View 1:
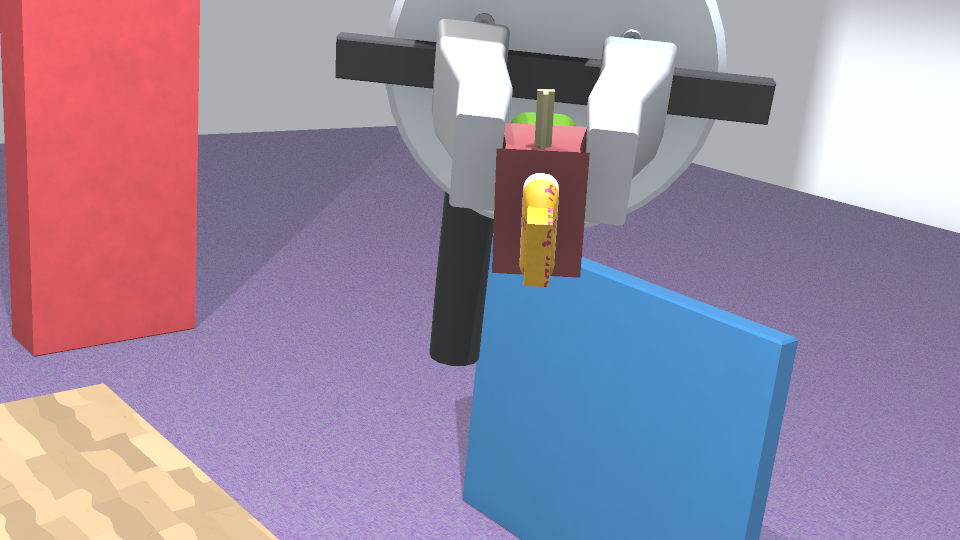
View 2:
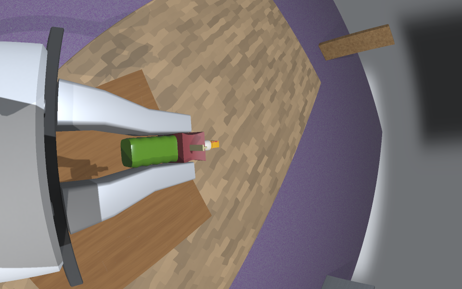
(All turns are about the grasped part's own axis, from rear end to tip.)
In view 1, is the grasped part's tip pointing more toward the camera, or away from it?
Toward

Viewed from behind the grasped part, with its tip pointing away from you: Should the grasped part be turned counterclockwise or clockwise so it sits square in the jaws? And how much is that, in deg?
3 degrees counterclockwise

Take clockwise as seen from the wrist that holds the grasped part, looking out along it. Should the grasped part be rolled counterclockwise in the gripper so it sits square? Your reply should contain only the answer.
Yes

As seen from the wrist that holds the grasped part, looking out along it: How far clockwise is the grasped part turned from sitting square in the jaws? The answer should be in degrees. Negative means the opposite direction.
3

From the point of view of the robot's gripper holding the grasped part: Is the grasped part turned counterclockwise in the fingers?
No
